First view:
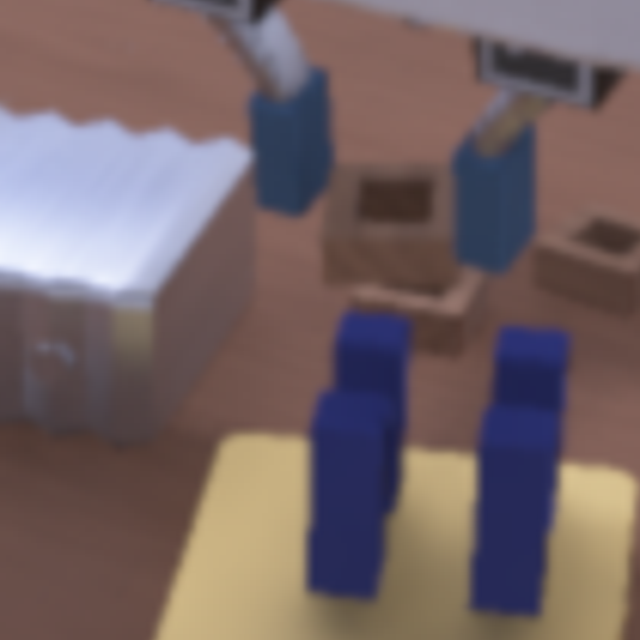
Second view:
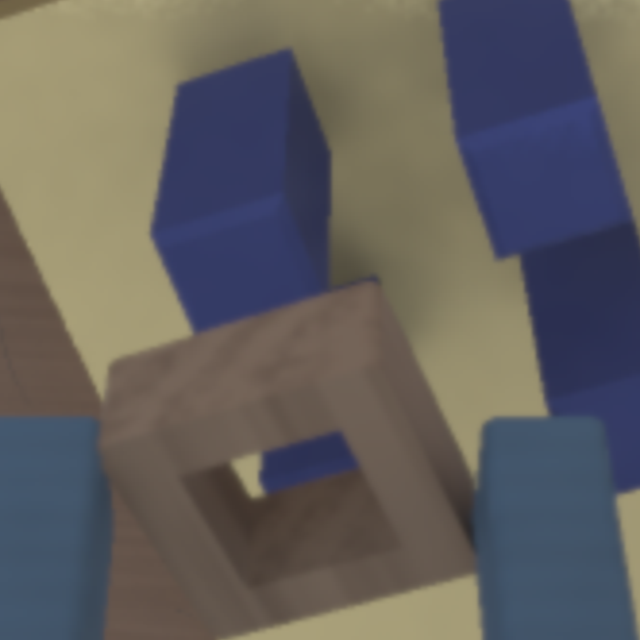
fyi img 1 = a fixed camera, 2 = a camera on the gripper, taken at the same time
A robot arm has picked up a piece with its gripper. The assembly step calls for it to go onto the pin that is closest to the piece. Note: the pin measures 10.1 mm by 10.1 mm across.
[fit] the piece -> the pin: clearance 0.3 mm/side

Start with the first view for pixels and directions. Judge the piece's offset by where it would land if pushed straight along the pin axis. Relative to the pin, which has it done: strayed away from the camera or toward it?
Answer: toward
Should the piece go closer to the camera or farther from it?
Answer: Farther
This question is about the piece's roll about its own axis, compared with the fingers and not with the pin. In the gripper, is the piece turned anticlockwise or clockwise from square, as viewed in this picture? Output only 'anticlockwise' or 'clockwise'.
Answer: anticlockwise
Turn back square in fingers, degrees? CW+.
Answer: +22°
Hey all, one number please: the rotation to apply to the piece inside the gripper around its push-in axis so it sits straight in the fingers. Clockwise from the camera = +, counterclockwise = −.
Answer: 22°
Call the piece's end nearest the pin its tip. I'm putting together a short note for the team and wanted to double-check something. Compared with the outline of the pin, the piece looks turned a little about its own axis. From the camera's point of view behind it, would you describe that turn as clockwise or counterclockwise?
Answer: Counterclockwise
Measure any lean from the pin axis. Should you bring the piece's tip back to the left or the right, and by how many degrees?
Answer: The left, 4°
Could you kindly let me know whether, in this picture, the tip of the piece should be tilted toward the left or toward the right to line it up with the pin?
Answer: The tip should be tilted toward the left.
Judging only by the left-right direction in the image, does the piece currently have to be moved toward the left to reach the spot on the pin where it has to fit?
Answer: Yes
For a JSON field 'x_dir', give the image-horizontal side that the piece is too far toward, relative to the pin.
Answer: right
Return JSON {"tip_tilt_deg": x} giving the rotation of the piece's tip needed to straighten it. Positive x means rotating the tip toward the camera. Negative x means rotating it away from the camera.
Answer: {"tip_tilt_deg": 8}
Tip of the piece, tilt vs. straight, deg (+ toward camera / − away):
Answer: -8°
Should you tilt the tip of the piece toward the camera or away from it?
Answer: toward
